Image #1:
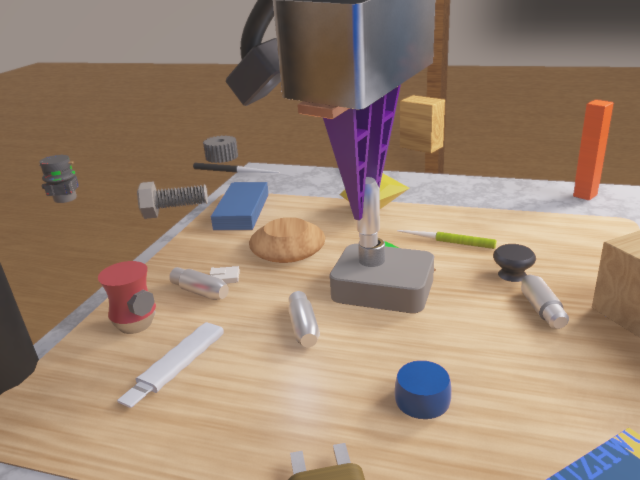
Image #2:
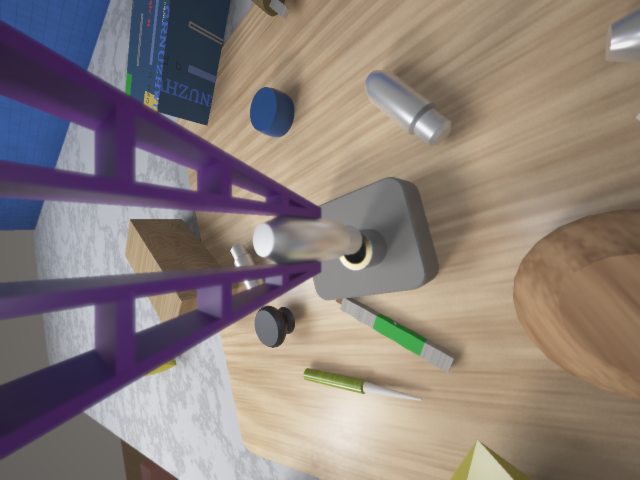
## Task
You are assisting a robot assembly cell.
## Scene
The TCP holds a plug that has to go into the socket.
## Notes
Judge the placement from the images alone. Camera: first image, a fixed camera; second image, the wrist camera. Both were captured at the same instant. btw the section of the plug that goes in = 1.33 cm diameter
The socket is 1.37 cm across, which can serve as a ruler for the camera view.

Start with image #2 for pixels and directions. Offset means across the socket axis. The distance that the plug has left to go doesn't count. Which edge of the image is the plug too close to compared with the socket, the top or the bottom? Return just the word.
top
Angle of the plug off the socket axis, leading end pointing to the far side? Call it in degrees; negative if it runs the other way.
-1
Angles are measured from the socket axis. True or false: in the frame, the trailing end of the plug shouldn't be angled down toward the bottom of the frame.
False
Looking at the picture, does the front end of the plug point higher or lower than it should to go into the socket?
lower
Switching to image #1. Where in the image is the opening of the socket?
(371, 242)
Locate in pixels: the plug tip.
(368, 244)
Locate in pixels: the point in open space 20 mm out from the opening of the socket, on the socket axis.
(371, 218)
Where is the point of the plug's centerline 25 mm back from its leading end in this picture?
(367, 215)
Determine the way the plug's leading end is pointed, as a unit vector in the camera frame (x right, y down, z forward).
[0.06, 0.85, 0.52]
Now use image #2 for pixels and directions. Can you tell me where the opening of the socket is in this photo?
(354, 250)
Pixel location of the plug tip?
(352, 239)
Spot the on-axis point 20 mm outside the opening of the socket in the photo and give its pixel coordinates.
(328, 254)
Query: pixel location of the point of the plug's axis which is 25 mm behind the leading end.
(317, 239)
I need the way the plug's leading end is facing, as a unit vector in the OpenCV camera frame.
[0.65, 0.00, 0.76]
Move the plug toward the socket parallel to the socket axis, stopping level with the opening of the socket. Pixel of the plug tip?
(353, 239)
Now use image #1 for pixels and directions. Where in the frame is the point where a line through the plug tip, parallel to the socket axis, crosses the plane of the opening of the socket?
(368, 245)
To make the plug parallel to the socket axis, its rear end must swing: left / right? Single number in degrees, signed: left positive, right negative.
0
